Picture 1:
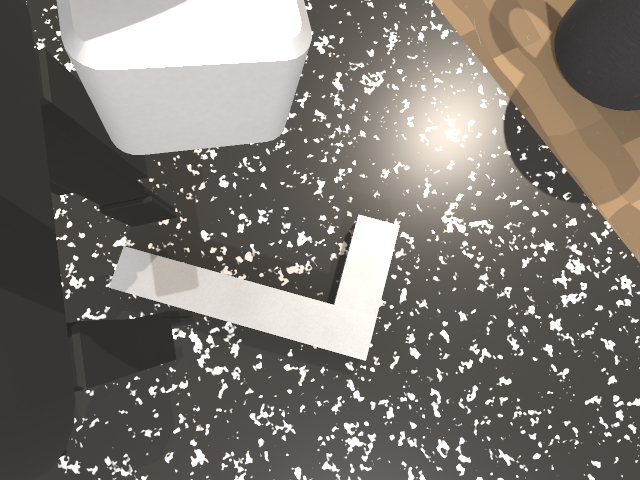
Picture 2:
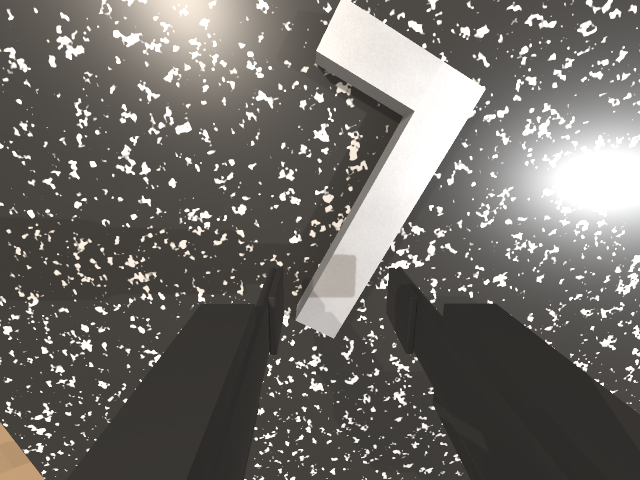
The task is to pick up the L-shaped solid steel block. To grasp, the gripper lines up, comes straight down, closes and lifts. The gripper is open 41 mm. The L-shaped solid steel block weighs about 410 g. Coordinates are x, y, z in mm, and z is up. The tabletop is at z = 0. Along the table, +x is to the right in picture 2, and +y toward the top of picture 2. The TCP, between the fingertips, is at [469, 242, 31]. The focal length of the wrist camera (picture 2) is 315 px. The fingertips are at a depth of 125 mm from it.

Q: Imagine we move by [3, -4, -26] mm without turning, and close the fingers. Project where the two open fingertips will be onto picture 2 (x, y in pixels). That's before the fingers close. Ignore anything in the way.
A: [294, 276] and [379, 276]

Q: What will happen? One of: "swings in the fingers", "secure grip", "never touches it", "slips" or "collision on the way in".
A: secure grip

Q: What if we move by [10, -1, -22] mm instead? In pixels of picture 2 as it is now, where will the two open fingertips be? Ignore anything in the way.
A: [310, 273] and [398, 273]

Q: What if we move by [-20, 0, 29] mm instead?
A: [211, 329] and [345, 328]

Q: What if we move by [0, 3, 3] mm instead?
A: [283, 285] and [389, 285]

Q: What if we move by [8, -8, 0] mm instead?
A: [304, 308] and [405, 307]

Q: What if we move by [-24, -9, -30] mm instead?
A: [239, 284] and [323, 284]
